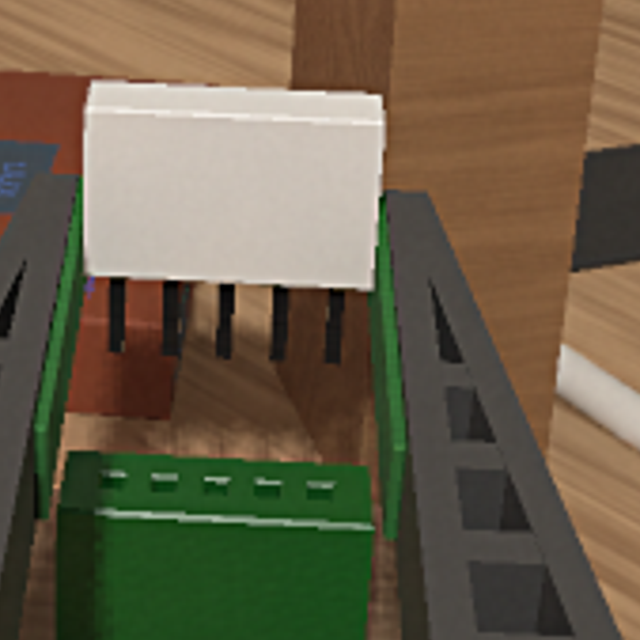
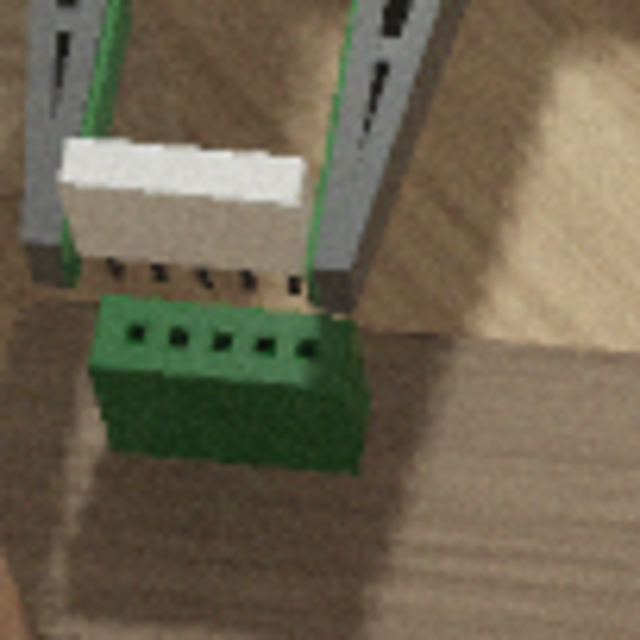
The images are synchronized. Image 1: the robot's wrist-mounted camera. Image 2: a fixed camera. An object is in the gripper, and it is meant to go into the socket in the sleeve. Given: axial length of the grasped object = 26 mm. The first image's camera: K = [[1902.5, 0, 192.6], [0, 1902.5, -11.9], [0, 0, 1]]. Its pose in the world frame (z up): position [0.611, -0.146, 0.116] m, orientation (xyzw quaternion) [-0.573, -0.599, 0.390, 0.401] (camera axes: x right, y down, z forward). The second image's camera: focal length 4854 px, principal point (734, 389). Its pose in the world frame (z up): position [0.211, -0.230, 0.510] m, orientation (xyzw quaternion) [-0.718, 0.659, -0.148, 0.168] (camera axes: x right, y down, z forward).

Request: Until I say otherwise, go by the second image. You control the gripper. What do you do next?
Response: It's lined up and straight, so slide it straight in.
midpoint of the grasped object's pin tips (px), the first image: (223, 354)
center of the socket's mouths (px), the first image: (216, 486)
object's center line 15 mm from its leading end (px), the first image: (230, 213)
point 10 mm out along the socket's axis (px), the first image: (220, 399)
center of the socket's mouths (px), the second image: (221, 341)
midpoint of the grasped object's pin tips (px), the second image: (207, 281)
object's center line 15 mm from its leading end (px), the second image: (192, 219)
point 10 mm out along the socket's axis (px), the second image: (212, 303)
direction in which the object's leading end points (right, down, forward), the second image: [0.01, 0.44, 0.90]
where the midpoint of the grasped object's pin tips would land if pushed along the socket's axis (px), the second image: (220, 340)
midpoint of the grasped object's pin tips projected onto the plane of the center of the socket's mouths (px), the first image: (217, 487)

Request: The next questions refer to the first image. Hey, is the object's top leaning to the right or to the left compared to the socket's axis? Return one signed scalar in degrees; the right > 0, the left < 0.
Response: 0
